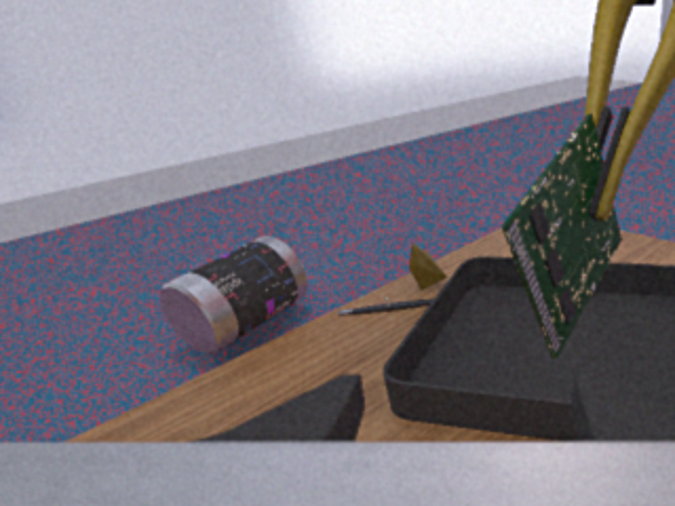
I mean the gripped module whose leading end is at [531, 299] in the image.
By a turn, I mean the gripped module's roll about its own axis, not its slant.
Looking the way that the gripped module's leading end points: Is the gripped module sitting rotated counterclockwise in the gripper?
no
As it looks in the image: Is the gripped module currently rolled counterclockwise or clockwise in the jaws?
counterclockwise
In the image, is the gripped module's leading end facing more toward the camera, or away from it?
toward
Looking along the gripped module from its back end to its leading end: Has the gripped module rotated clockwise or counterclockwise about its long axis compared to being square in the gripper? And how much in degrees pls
clockwise, 10°
